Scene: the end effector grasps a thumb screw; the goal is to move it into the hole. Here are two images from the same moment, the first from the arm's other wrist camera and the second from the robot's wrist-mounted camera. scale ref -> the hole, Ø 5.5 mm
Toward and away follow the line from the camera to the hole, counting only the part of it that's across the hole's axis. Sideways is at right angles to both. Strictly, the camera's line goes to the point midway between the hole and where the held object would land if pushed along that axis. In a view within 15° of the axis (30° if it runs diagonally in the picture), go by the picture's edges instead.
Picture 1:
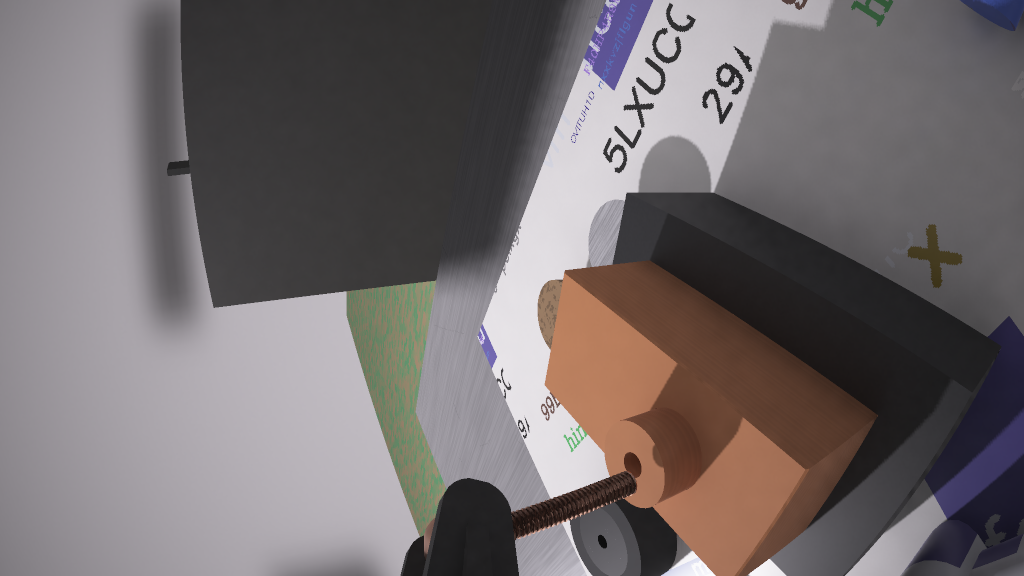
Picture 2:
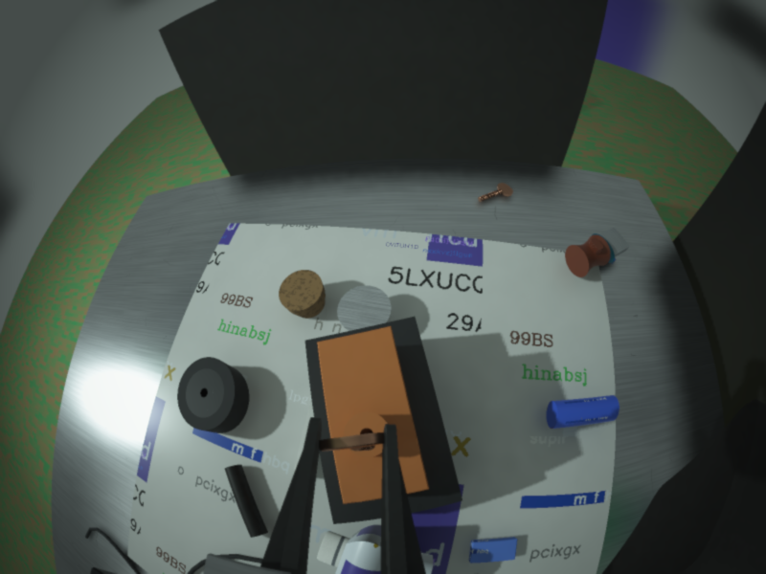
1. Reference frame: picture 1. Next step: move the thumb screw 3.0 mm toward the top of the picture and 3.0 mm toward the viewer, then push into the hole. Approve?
Not yet. That move goes the wrong way. Shift the thumb screw 3.0 mm toward the top of the picture and 3.0 mm away from the viewer. Then slide it straight in.
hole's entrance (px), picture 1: (632, 465)
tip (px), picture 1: (629, 482)
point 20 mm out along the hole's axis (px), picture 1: (546, 496)
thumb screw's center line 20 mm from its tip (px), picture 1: (538, 517)
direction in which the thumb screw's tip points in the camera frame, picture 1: [0.88, -0.12, 0.45]
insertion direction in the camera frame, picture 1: [0.88, -0.12, 0.45]
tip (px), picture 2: (369, 444)
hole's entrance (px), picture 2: (366, 434)
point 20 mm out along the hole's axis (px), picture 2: (357, 432)
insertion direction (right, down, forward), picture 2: [0.09, 0.49, 0.87]
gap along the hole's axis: 4.2 mm
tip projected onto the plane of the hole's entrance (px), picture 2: (370, 444)
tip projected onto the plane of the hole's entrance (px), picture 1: (646, 475)

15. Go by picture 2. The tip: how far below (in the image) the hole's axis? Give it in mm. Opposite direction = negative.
+3.9

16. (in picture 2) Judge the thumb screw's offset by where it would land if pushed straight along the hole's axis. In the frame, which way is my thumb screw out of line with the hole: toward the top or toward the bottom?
bottom
